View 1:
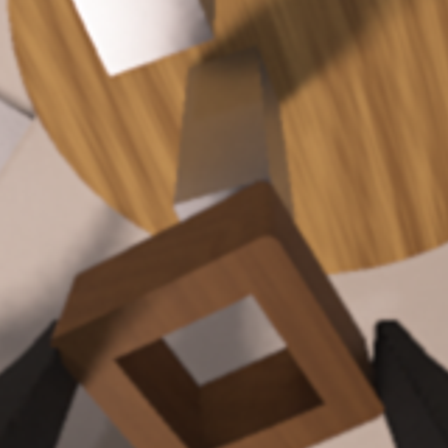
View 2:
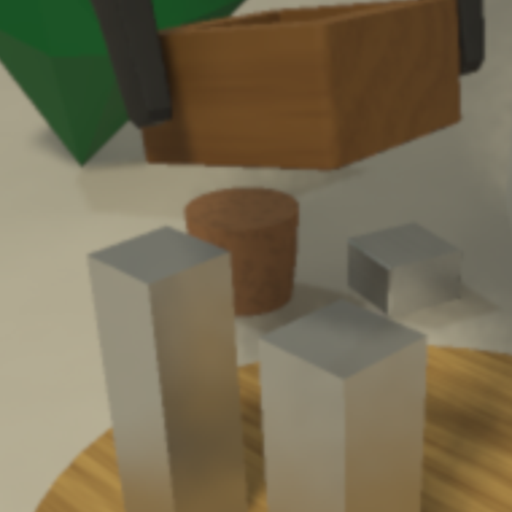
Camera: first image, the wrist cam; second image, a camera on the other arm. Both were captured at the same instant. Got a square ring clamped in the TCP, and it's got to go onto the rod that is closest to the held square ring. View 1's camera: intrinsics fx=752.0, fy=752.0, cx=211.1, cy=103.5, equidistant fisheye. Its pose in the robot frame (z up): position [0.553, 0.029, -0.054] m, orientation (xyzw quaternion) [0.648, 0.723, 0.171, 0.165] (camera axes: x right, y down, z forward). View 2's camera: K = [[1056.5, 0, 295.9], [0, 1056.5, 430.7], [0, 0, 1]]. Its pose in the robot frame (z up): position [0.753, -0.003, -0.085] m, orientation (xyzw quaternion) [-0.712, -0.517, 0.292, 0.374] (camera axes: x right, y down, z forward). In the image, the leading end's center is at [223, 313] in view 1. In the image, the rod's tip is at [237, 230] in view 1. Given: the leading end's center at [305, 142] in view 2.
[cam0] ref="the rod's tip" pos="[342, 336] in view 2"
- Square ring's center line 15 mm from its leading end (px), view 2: [293, 19]
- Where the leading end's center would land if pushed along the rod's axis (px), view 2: [310, 323]
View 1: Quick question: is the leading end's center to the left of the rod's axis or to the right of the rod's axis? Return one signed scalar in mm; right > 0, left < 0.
-2.4
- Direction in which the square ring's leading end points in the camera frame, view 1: [0.03, -0.31, 0.95]
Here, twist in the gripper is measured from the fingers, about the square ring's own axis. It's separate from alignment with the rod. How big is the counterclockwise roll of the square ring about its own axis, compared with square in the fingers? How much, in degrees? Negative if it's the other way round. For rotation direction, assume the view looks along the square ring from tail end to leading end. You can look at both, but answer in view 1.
30
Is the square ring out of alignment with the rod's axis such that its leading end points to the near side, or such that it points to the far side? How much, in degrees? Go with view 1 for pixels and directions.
Far side, 10°
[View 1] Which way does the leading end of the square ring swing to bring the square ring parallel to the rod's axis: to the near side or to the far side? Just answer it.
Near side
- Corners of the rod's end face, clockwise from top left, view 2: [258, 338], [341, 298], [427, 335], [344, 379]
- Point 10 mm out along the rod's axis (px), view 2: [342, 270]
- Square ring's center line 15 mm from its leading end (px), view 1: [221, 382]
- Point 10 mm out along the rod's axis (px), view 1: [238, 268]
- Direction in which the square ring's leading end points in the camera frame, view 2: [0.11, 0.90, 0.42]
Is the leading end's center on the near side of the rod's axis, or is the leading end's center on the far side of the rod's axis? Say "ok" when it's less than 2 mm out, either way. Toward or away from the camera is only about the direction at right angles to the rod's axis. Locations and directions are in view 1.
Near side
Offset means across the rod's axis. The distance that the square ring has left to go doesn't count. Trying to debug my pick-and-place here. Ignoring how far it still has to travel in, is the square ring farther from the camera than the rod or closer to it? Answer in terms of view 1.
Closer
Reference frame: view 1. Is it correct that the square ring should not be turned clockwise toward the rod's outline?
No
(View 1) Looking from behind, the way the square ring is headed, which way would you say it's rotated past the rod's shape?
Counterclockwise.
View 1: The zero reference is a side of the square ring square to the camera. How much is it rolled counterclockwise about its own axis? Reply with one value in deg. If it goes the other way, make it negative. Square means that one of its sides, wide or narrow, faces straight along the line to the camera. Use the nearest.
31
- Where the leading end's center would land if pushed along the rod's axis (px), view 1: [223, 203]
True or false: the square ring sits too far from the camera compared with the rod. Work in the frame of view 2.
True
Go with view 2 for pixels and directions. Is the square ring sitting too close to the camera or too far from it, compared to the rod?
Too far
